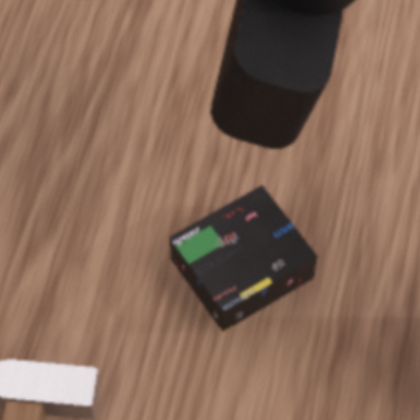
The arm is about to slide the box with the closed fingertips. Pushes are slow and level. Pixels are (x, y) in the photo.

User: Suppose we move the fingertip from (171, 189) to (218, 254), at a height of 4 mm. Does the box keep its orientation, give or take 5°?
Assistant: No
